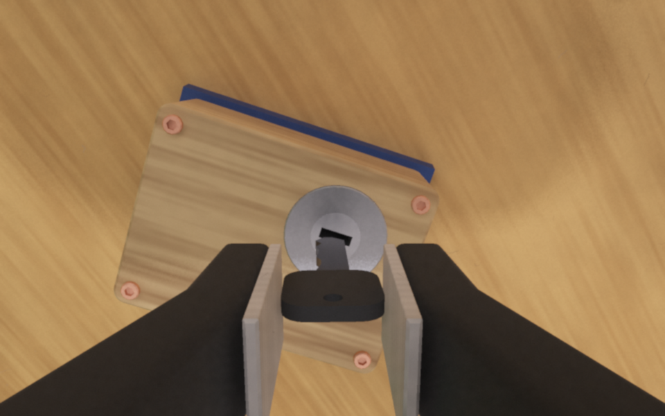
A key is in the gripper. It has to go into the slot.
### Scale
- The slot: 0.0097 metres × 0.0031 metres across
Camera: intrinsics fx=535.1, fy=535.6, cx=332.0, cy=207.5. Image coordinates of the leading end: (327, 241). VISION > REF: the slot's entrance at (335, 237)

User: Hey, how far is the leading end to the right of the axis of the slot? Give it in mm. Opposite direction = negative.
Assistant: -2.2
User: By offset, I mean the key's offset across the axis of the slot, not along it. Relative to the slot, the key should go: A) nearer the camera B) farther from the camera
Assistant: B
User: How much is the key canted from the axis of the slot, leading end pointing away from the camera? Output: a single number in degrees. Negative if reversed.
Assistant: 1
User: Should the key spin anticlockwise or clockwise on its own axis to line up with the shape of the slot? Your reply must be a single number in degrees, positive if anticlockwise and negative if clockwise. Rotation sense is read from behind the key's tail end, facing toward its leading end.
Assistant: -18
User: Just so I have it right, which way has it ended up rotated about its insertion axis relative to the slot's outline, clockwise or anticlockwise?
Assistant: Anticlockwise
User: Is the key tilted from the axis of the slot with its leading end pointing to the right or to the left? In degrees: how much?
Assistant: Left, 2 degrees
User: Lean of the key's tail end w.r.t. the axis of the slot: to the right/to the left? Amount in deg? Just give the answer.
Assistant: Right, 2 degrees
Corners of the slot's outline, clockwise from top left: (321, 227), (352, 237), (349, 246), (318, 236)
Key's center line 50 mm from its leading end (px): (333, 313)
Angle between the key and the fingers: 2 degrees
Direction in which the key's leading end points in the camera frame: [-0.03, -0.22, 0.98]
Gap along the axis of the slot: 6.8 mm
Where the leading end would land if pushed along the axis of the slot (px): (328, 234)
